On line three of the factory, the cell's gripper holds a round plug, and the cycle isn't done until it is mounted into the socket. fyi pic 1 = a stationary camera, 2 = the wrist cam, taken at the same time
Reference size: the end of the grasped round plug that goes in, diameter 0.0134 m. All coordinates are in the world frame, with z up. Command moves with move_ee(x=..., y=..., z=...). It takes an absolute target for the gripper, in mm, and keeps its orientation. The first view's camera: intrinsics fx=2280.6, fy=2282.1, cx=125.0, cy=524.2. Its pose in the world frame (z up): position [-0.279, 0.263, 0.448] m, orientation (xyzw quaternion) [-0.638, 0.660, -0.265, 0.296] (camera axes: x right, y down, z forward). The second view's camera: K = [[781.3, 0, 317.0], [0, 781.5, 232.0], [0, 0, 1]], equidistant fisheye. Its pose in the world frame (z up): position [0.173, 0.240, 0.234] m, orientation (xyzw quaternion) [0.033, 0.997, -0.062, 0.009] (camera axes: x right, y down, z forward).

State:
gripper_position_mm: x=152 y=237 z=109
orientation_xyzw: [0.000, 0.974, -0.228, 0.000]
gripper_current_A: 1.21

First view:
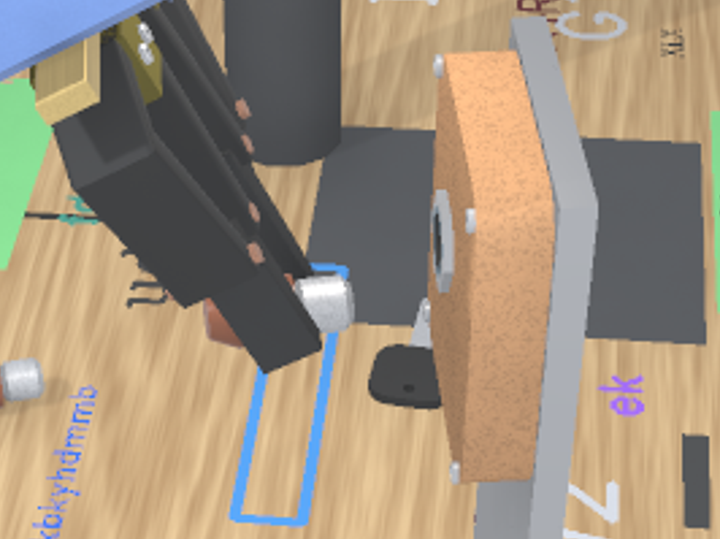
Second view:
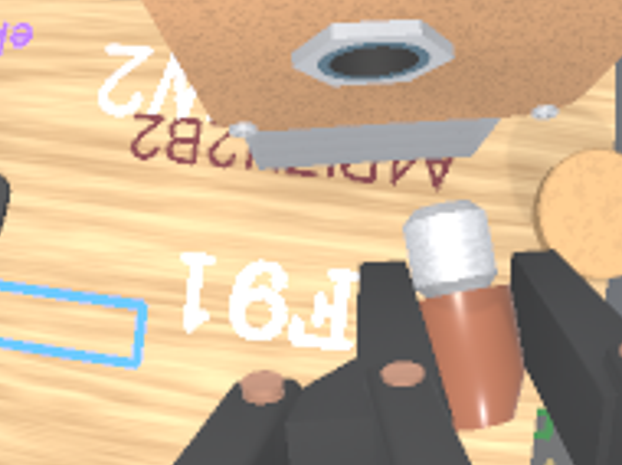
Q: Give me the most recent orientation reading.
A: [0.000, 0.974, -0.228, 0.000]

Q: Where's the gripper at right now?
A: x=152 y=237 z=109

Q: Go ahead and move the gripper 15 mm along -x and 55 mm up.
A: move_ee(x=137, y=237, z=164)
